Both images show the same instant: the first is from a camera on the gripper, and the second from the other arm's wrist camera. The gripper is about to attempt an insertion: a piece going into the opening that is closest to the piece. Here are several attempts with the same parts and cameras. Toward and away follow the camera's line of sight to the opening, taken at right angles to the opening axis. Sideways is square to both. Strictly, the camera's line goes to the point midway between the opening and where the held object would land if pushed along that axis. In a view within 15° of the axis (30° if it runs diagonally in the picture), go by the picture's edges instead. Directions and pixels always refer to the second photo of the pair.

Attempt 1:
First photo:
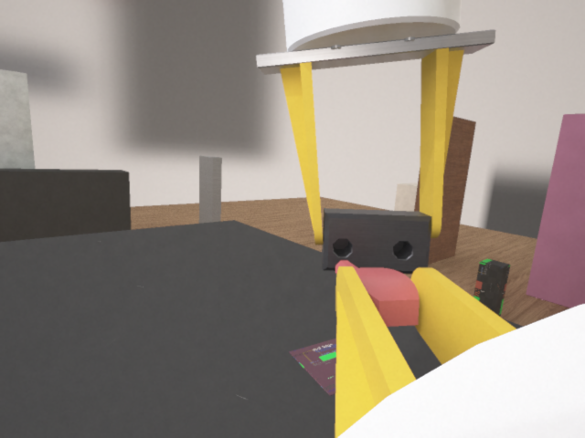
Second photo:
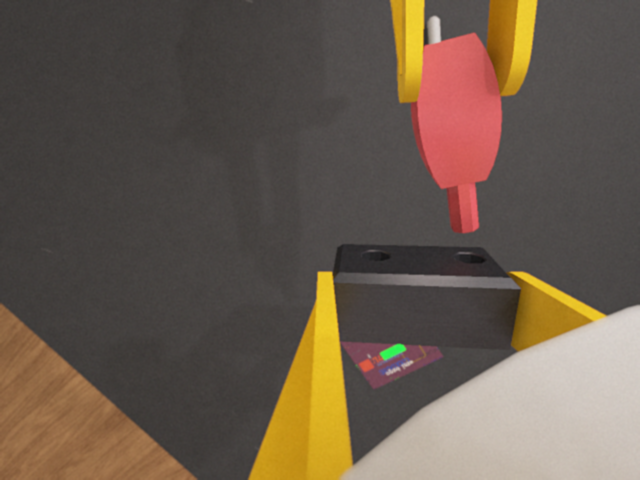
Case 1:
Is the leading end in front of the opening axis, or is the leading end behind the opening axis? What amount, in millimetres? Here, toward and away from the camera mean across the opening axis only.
8.6 mm behind
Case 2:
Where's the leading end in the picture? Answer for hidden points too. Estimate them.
(464, 228)
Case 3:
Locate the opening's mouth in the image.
(469, 257)

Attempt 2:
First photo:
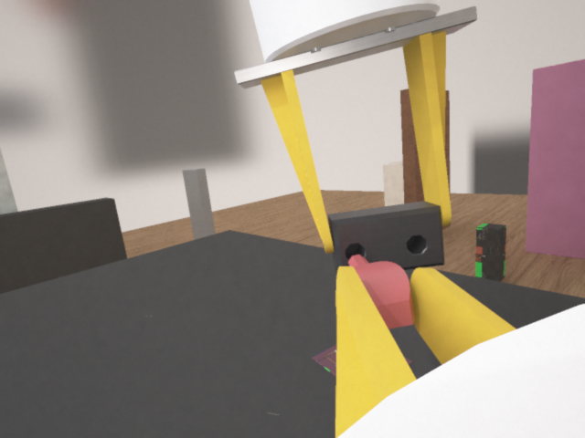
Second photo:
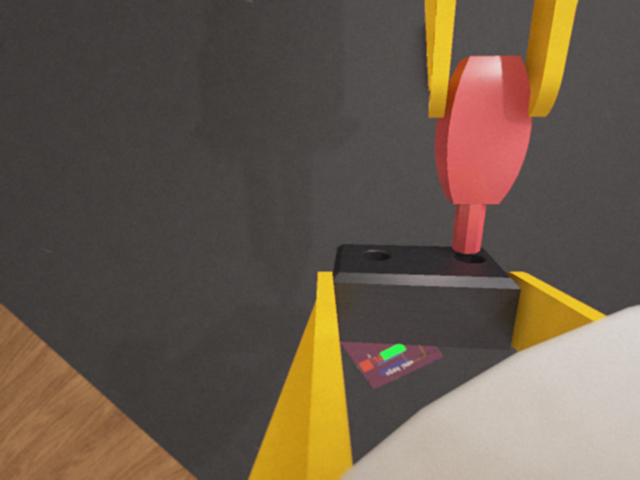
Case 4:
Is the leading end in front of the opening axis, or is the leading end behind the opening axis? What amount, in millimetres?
4.7 mm behind
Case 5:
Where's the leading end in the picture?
(465, 249)
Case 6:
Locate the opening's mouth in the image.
(469, 257)

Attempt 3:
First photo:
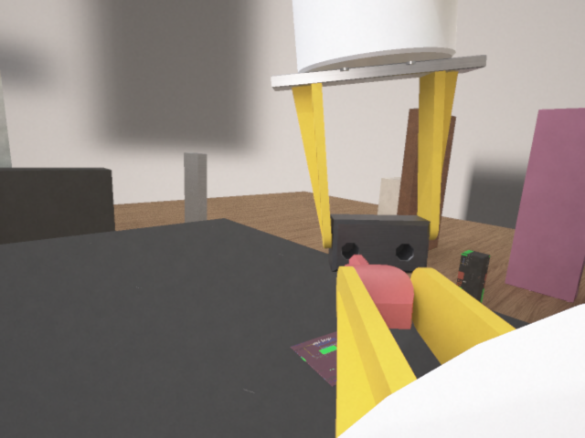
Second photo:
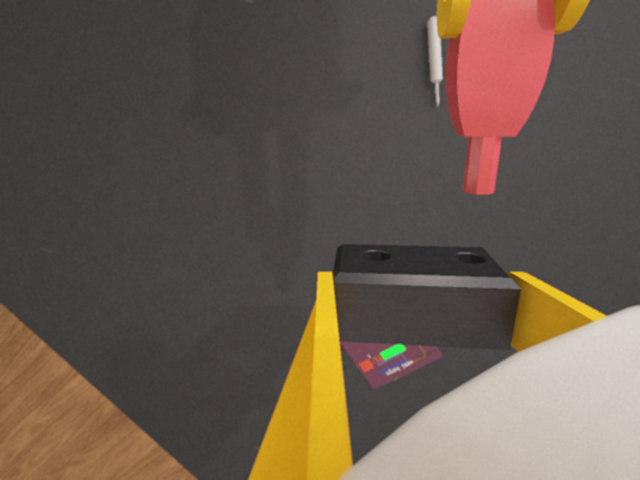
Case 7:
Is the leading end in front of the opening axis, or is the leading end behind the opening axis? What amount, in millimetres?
0.0 mm
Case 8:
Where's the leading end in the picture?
(477, 191)
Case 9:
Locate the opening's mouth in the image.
(469, 257)
